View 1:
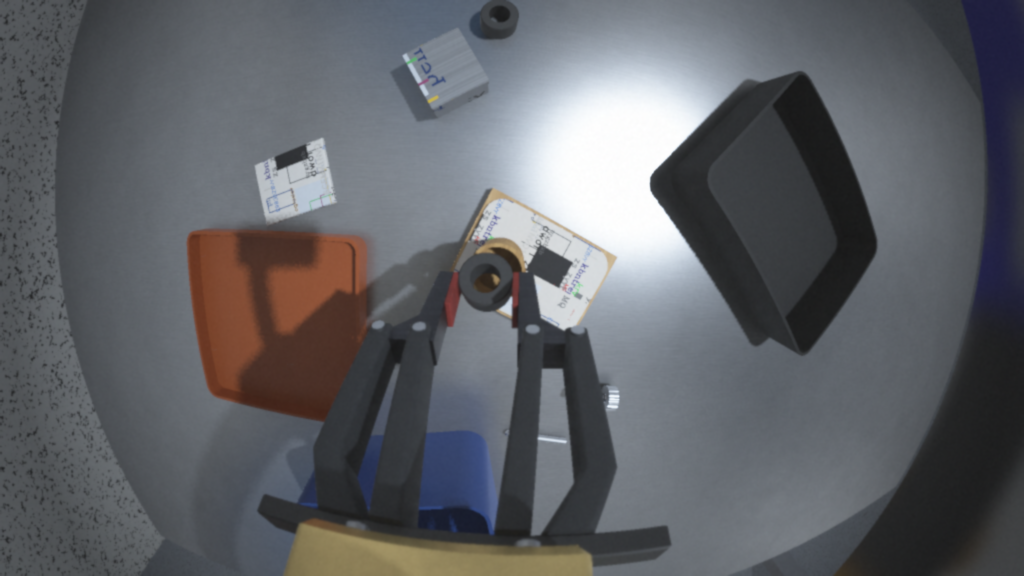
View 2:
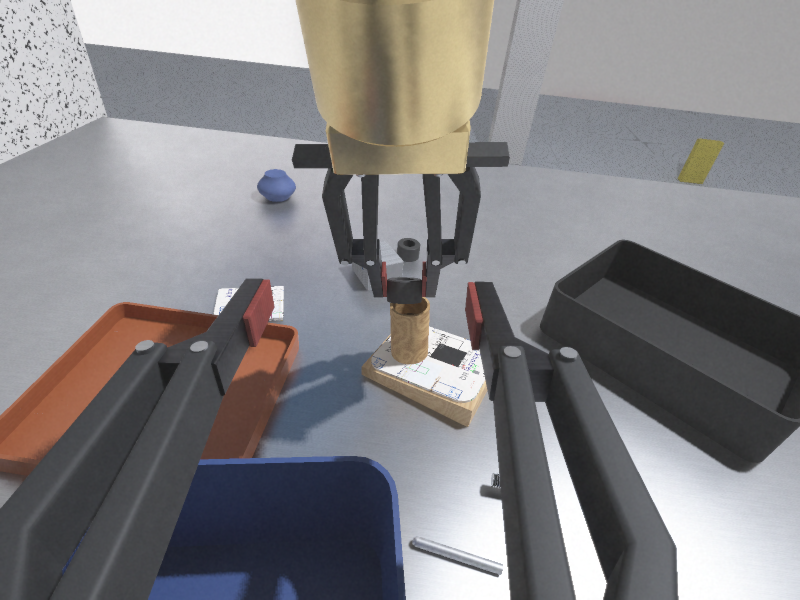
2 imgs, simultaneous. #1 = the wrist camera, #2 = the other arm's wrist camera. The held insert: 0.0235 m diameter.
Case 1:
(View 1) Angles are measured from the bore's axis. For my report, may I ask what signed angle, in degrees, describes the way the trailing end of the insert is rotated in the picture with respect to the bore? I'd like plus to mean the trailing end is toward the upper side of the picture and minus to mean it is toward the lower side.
+26°

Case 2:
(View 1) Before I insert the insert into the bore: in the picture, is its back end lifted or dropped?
Lifted

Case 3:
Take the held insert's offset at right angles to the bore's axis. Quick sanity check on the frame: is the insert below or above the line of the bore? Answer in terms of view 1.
Below

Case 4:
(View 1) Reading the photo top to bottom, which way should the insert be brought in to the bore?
Toward the top

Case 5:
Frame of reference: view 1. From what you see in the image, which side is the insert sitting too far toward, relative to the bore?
The left

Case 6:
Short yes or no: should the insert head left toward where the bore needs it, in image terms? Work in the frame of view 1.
No

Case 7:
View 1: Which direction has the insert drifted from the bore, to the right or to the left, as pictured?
It has drifted to the left.
